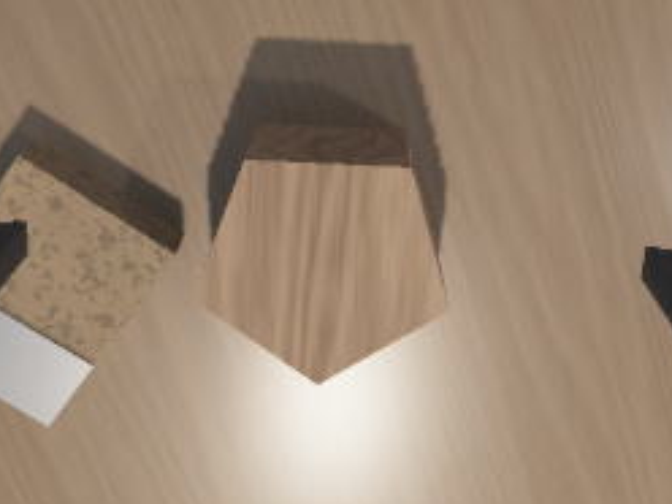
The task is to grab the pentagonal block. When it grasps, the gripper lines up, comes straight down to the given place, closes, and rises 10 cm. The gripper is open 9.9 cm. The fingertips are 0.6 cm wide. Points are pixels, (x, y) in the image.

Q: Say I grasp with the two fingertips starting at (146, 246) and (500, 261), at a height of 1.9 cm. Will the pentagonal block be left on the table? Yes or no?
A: No
